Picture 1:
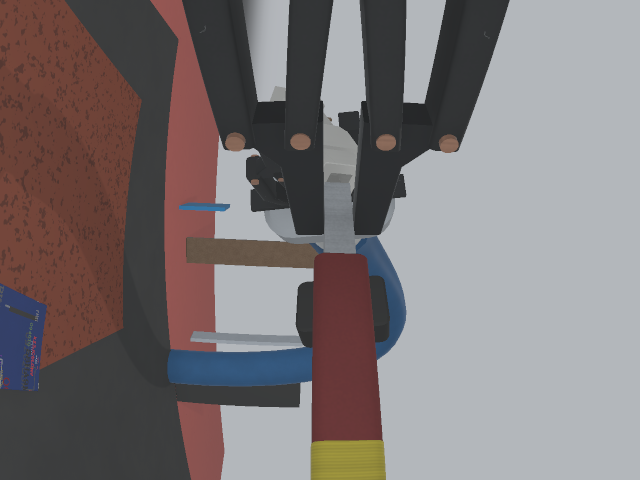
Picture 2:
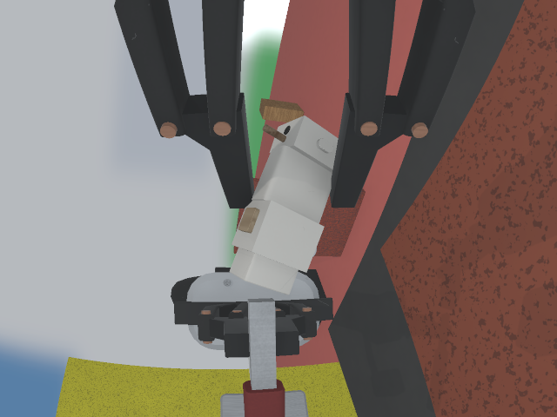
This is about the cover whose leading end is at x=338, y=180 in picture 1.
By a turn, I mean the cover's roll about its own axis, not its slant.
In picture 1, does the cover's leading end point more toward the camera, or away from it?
Toward
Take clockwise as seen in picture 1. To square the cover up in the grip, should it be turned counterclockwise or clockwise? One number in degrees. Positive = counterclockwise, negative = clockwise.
32
